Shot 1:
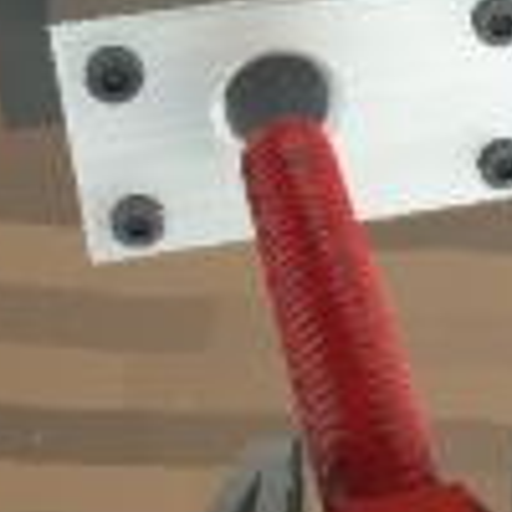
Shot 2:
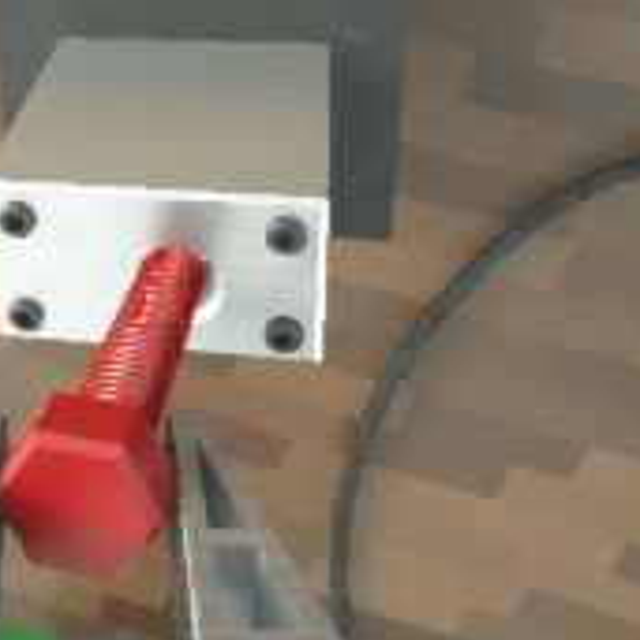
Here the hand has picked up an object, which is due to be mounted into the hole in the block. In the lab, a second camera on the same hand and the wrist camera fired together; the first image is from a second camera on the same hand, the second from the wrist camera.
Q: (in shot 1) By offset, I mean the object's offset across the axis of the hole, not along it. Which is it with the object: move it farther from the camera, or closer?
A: Move it closer to the camera, 4.0 mm.
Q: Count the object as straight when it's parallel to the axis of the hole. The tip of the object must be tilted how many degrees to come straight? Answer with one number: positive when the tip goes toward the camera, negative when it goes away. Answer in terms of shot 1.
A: -10.5°
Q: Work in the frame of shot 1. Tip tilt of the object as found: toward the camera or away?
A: As found, the tip is tilted 10.5° toward the camera.
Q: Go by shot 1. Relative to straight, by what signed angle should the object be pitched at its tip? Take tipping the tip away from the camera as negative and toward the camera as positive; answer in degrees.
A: -10.5°
